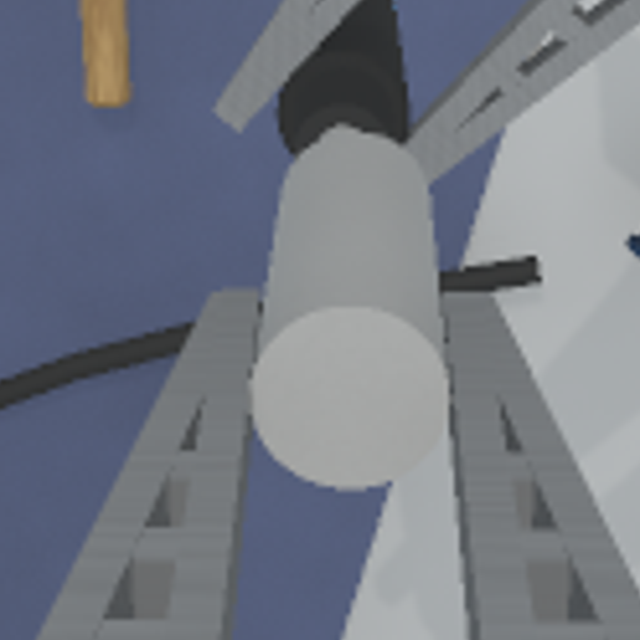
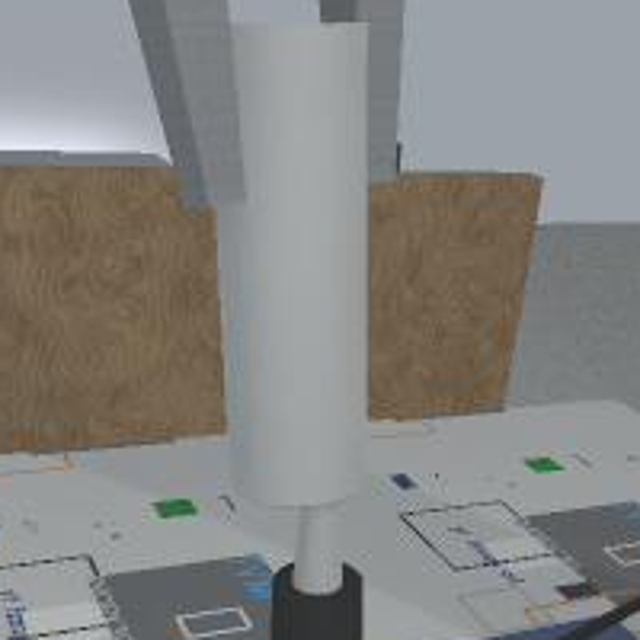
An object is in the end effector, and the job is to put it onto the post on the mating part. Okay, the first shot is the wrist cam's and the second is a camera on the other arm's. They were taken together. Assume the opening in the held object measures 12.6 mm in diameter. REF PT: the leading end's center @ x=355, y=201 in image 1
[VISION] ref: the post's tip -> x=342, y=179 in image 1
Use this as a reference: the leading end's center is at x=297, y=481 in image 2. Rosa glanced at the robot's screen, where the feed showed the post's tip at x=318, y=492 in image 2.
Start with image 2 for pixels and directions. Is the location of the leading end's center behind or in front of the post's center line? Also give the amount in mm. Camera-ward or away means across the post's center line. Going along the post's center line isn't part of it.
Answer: behind, 1 mm
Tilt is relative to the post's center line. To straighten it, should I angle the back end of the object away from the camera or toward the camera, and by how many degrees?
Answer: Toward the camera, 3 degrees
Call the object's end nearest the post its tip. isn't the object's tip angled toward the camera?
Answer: yes
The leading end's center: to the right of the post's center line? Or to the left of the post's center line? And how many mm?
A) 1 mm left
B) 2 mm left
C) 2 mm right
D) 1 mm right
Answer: B
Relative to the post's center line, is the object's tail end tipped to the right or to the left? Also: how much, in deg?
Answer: left, 1°
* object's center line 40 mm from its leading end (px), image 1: x=350, y=372
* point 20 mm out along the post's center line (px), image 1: x=340, y=240
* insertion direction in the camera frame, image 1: [0.01, -0.21, 0.98]
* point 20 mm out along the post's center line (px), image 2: x=320, y=310
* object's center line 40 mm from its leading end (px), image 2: x=287, y=79
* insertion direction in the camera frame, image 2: [-0.01, 0.89, 0.46]
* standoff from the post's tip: 1 mm
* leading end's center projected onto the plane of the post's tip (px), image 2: x=297, y=489
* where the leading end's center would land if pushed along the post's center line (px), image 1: x=355, y=198
